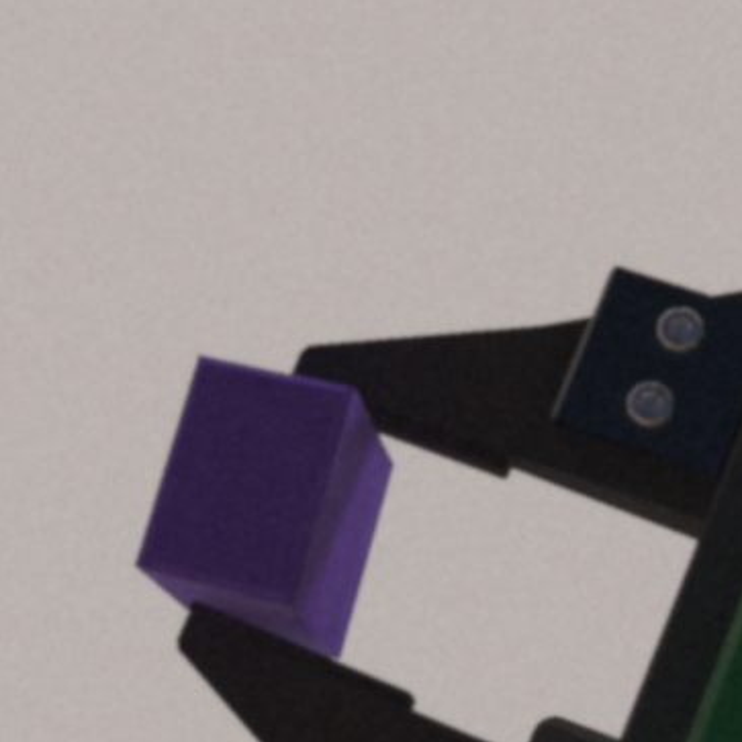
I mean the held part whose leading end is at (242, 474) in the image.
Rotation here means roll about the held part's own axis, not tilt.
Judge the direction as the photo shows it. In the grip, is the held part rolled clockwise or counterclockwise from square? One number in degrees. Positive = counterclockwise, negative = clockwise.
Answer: 7.6

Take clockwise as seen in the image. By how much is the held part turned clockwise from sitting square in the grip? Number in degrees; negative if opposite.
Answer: -7.6

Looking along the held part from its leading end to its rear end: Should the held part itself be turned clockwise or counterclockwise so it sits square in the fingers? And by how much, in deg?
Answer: Clockwise, 7.6 degrees
